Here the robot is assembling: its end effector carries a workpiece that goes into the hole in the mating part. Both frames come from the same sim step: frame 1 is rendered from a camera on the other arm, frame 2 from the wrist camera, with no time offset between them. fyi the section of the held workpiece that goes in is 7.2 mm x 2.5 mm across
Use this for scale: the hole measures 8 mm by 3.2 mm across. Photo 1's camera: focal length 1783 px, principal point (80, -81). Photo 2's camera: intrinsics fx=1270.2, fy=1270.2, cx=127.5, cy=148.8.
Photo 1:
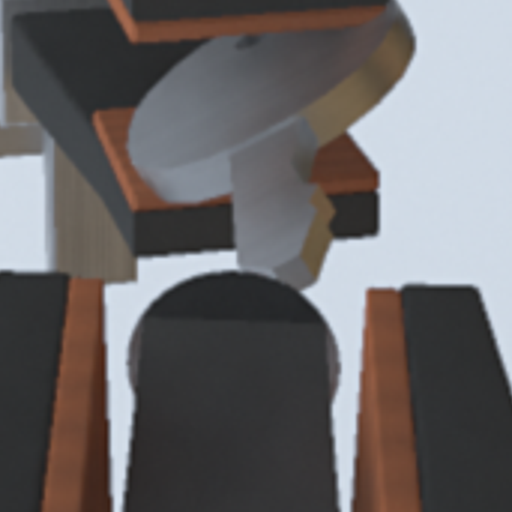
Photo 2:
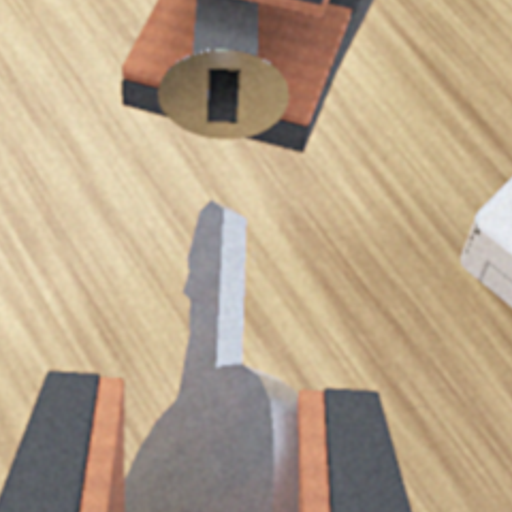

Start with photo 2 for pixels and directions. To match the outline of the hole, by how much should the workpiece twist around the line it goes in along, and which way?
Anticlockwise, 30.9°.

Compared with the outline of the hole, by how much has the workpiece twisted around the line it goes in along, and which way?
Clockwise, 30.9°.

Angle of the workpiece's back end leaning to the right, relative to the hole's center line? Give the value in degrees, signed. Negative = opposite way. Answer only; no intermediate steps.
-0.5

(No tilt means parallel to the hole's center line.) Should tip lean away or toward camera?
toward

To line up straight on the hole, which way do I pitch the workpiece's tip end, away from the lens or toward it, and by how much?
Toward the lens, 2.3°

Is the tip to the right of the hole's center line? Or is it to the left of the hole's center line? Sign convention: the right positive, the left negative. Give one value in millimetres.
-0.3

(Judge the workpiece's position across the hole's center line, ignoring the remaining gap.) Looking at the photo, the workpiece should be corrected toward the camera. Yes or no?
Yes

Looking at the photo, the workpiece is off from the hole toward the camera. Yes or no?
No

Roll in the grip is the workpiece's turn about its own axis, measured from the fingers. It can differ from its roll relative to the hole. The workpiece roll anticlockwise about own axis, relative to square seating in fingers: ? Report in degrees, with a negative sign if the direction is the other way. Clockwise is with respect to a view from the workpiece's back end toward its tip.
-30.9
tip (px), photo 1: (294, 276)
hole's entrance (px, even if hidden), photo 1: (233, 366)
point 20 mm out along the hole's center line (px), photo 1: (235, 222)
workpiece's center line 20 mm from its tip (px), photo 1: (277, 153)
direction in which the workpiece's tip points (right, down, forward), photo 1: [-0.05, 0.29, -0.96]
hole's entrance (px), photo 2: (223, 96)
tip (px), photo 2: (215, 209)
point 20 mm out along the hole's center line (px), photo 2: (217, 254)
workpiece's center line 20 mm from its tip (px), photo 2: (206, 383)
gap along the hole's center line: 11.6 mm
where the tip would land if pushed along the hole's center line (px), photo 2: (219, 122)
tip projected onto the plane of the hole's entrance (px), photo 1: (299, 365)
